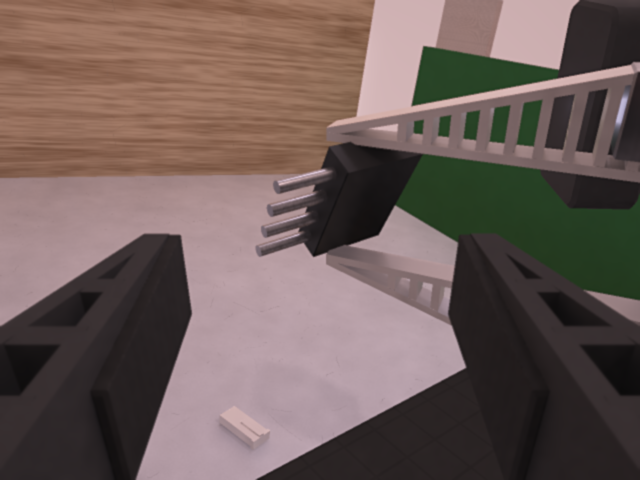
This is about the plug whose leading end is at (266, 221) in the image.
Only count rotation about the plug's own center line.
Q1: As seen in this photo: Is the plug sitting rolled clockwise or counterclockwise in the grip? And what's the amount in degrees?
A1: clockwise, 27 deg

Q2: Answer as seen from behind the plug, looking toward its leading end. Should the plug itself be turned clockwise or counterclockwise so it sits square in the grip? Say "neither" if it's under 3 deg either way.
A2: clockwise

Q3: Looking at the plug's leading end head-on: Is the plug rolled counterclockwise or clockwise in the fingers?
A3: clockwise

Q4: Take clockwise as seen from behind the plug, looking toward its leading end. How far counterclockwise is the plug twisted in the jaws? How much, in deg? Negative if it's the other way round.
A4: 27
